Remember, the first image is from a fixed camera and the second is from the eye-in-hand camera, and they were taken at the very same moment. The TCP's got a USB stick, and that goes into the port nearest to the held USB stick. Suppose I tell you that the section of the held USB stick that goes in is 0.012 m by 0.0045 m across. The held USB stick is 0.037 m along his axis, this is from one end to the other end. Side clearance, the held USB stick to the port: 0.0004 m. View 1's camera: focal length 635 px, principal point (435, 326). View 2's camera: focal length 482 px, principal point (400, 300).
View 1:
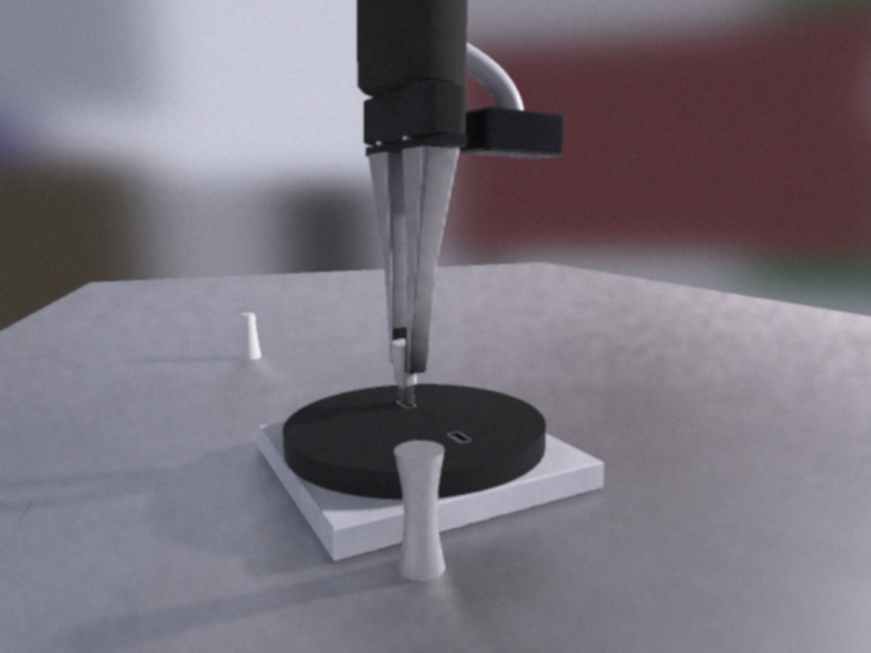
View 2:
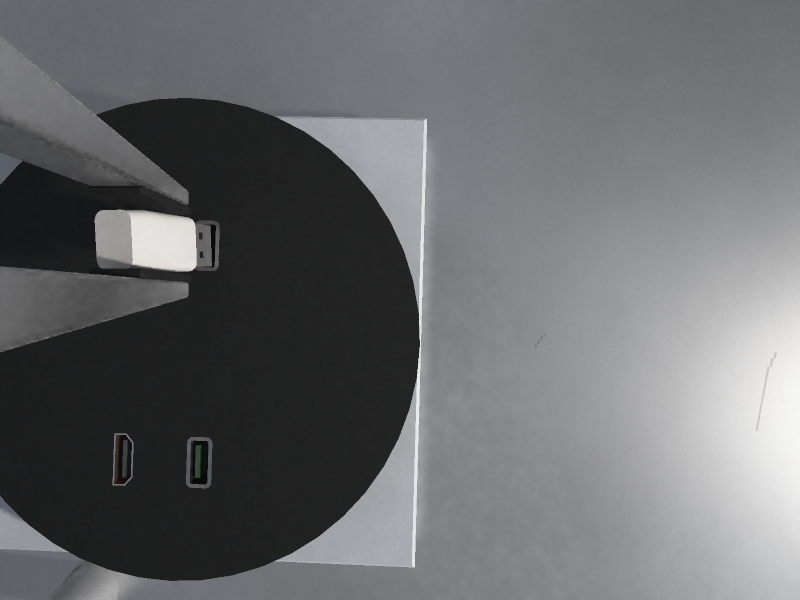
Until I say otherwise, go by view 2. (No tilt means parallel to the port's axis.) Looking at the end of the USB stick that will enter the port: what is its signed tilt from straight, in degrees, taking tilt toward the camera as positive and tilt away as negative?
4°
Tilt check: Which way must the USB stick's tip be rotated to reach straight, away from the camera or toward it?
The tip must be rotated 4° away from the camera.
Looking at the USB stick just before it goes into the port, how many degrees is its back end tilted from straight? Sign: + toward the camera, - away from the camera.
-4°
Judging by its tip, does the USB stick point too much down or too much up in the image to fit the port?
up
